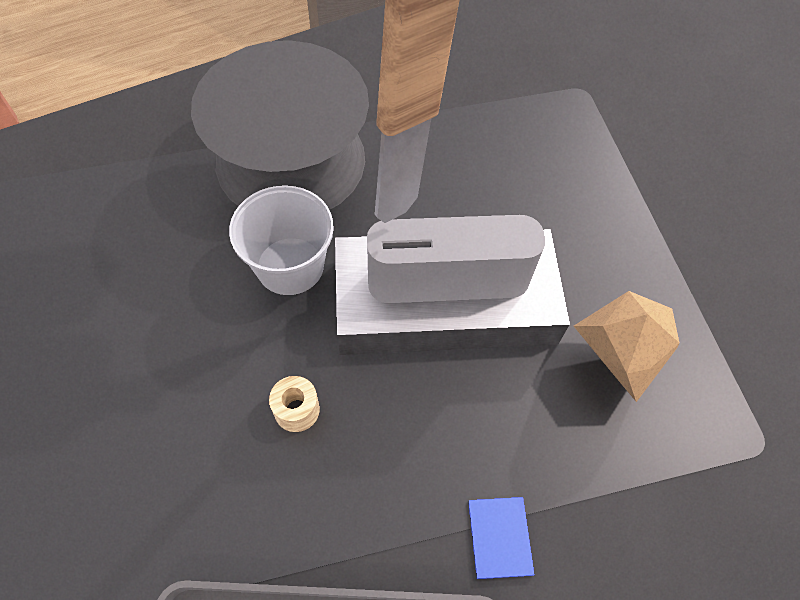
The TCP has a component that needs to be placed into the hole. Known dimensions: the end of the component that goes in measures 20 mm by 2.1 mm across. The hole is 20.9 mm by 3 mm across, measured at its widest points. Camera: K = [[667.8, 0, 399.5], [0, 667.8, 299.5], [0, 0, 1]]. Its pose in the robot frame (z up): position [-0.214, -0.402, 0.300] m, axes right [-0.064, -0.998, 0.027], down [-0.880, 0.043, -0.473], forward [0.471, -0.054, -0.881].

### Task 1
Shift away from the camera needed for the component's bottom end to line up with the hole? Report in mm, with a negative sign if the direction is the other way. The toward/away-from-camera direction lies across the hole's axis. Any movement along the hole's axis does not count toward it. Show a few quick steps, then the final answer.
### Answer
Bottom at (394,217), hole at (406,244)
Gap along the axis ≈ 10.5 mm
Pushed straight in, it lands at (394,231)
Its miss has a component of 12.8 px away from the camera
Scale that way ≈ 1.93 px/mm
Offset = 12.8 / 1.93 = 6.6 mm
So: -6.6
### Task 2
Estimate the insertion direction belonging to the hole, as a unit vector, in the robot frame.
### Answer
[0.00, 0.00, -1.00]
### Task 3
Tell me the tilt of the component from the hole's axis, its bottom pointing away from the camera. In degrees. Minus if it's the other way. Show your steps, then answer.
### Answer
If it were straight, the component would be seen about 35° from end-on
It's seen about 35° from end-on
Its tail end leans 35 - 35 = 0°
So: 0
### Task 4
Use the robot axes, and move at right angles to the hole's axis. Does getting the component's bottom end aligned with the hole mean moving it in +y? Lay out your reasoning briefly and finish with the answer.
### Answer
Move right ≈ 5.7 mm, along [-0.11, -0.99, 0.00]
Move away from the camera ≈ -6.6 mm, along [0.99, -0.11, 0.00]
y: 5.7 × -0.99 + -6.6 × -0.11 = -4.9 mm
So: no
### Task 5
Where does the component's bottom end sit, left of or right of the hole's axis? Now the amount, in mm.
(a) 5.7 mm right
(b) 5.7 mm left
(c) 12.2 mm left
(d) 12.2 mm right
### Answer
b
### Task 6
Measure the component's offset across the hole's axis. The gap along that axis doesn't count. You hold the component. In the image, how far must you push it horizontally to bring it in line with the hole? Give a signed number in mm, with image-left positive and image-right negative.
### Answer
-5.7 mm
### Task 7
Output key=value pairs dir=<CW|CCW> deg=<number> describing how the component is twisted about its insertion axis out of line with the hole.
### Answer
dir=CCW deg=30
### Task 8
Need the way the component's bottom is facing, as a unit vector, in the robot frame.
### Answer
[0.01, 0.05, -1.00]
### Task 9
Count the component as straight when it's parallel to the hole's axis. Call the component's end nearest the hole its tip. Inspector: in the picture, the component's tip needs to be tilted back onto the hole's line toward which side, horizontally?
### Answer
Right
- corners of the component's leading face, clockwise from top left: (383,221), (404,210), (405,212), (384,223)
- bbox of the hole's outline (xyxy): [382, 240, 431, 248]
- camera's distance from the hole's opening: 28.9 cm
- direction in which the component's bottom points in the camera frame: [-0.08, 0.46, 0.88]
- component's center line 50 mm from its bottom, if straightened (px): (397,135)
